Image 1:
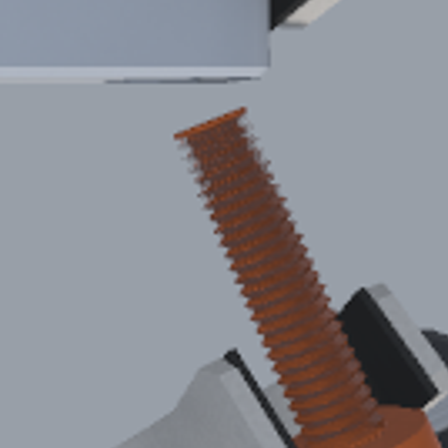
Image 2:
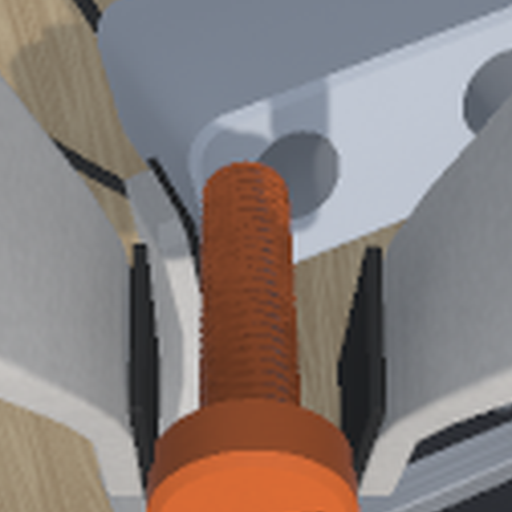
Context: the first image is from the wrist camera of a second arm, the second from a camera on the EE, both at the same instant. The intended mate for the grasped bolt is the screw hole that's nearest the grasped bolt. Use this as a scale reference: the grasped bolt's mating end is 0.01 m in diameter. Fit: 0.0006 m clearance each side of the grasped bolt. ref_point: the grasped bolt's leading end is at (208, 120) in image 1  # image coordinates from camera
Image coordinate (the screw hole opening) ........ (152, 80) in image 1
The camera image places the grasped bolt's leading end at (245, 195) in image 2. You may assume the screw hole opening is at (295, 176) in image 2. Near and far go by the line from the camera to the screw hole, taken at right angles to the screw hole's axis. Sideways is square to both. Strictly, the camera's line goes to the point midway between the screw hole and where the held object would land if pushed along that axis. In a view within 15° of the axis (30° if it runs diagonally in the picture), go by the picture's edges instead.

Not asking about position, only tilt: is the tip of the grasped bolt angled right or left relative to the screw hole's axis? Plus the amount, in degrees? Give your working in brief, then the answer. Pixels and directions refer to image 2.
Tip at (245, 195)
30 mm back along its center line: (249, 388)
If it were straight, that would be at (357, 338)
The difference has a component of 114.5 px left
At about 10.4 px/mm, that's 114.5 / 10.4 = 11.0 mm
Its rear end leans asin(11.0 / 30) = 22° that way, so its tip points right
Answer: 22° right
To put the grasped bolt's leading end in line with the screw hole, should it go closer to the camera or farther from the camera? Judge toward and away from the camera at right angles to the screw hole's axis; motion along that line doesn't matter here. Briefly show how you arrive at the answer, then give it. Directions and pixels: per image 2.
Image 2: tip at (245, 195), screw hole at (295, 176)
Image 1: tip at (208, 120), screw hole at (152, 80)
Let g be the gap along the axis, d the offset away from image 2's camera, and s the offset to the right in image 2
s ≈ -5.7 mm
In image 2 it looks -2.1 mm out along the axis: 0.58 g + 0.81 d + 0.03 s = -2.1
In image 1 it looks 5.0 mm out along the axis: 1.0 g - 0.04 d + 0.01 s = 5.0
Solving: g = 4.8 mm, d = -5.8 mm
Answer: Farther
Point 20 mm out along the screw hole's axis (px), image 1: (155, 247)
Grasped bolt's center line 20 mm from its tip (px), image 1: (275, 273)
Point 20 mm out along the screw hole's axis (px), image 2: (367, 260)
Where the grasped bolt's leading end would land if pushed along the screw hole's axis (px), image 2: (230, 176)
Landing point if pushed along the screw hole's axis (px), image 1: (207, 82)
